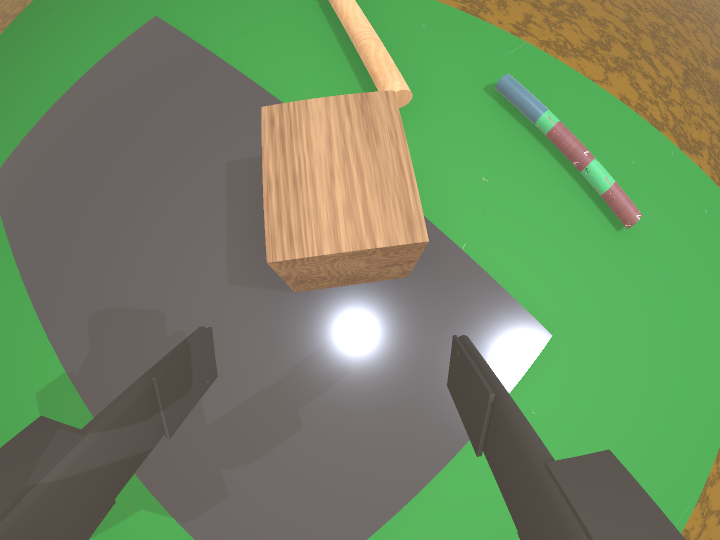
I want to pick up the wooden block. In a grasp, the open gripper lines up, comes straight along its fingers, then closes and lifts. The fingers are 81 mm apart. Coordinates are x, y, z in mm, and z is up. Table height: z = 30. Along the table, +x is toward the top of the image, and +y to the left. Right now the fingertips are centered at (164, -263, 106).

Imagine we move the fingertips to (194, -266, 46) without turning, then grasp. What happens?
It slips out as the fingers close.
